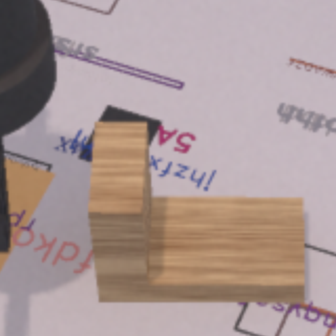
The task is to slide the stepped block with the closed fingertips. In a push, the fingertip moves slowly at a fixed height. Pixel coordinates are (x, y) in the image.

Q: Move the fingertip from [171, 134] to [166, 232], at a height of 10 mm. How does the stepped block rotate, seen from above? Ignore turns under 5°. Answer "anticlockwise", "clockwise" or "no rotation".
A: no rotation
